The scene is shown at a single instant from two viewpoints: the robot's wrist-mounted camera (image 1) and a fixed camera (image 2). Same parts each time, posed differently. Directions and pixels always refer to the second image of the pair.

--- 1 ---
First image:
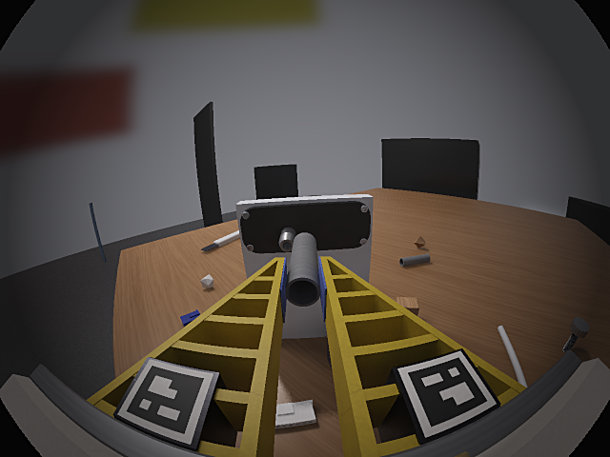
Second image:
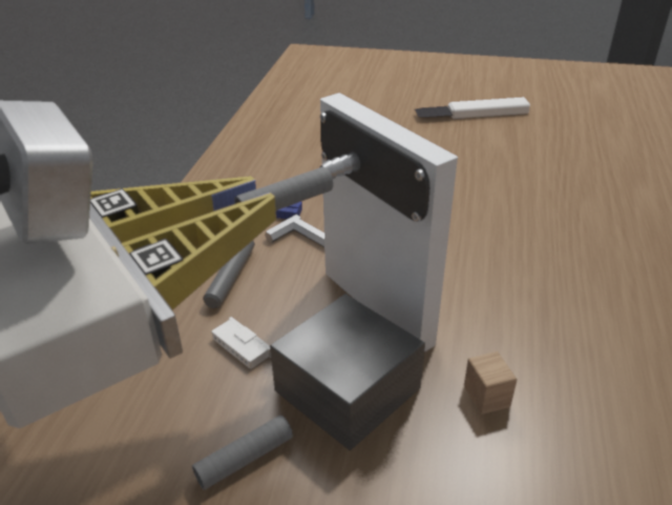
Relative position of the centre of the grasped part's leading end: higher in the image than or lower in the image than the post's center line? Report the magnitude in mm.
Lower, 3.6 mm

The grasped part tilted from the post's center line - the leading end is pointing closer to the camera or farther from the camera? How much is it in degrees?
Closer, 2 degrees

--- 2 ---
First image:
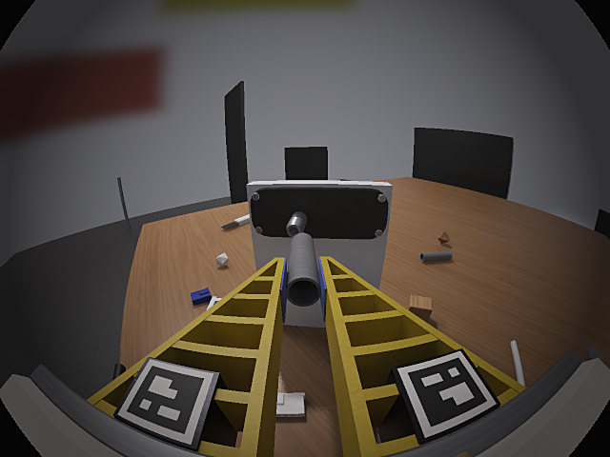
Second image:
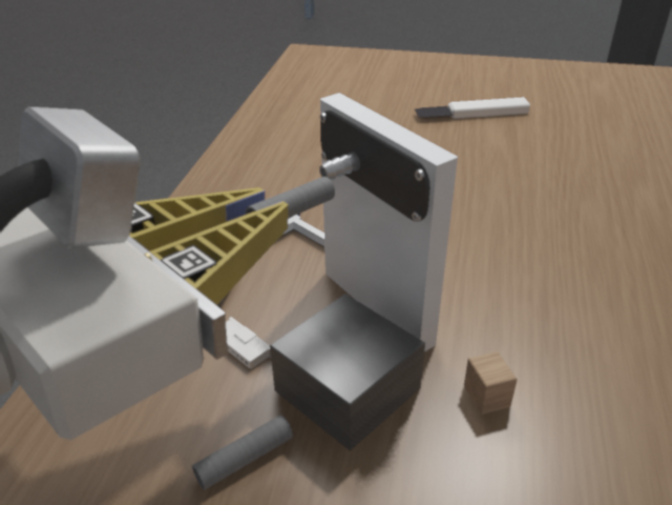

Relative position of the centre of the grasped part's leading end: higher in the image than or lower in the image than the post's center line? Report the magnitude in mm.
Lower, 8.4 mm

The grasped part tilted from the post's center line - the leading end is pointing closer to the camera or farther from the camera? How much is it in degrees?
Farther, 9 degrees

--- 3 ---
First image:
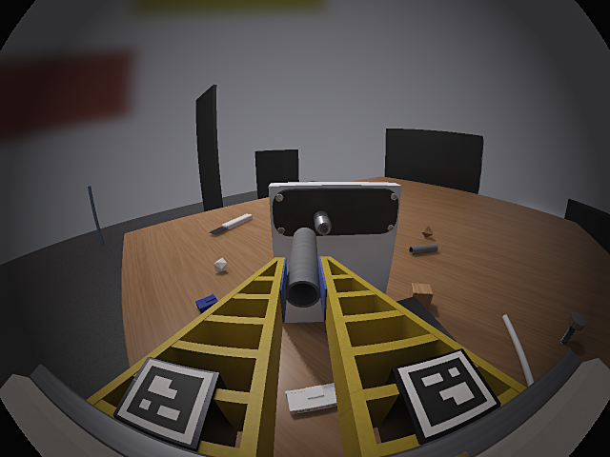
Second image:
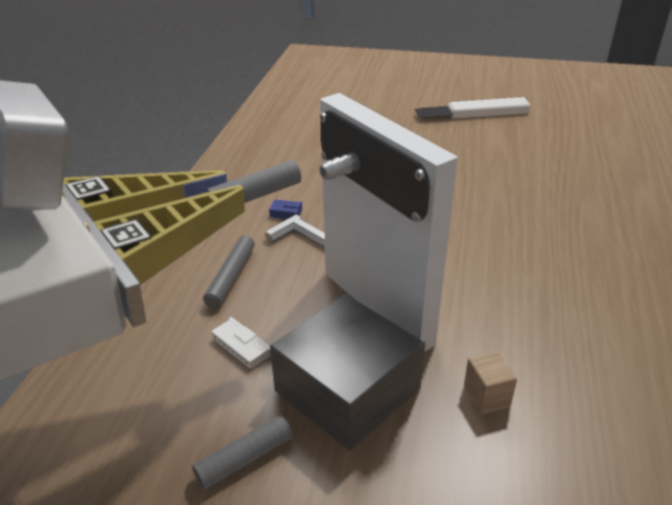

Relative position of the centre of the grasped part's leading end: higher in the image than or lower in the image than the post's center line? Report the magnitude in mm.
Higher, 5.5 mm

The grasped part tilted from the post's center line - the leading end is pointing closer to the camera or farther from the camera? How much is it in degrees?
Closer, 3 degrees

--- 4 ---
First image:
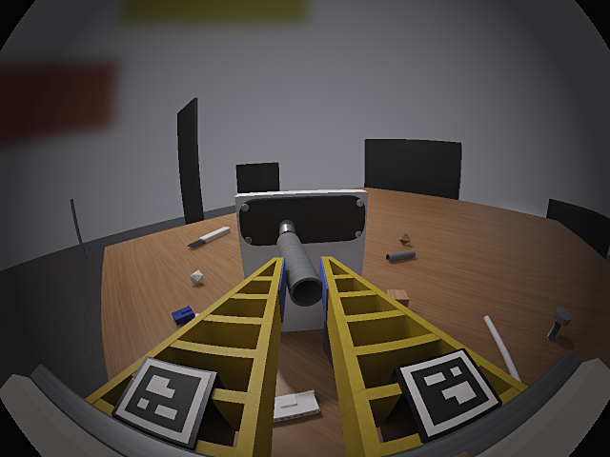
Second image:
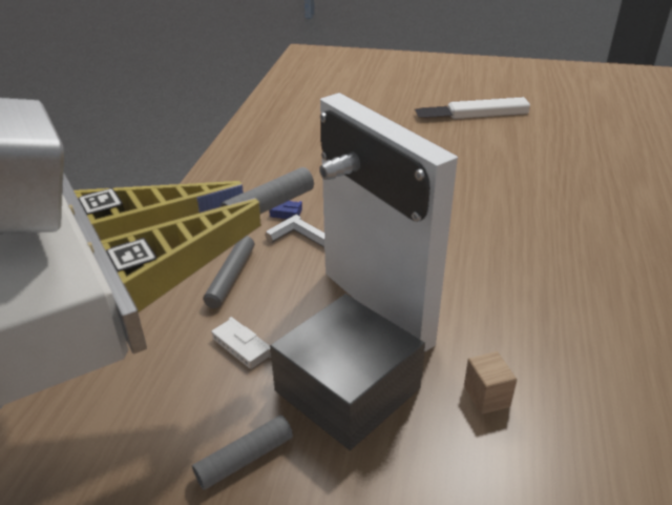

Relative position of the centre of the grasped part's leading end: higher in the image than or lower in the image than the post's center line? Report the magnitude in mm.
Higher, 0.1 mm

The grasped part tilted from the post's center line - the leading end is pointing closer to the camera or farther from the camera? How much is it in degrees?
Farther, 5 degrees
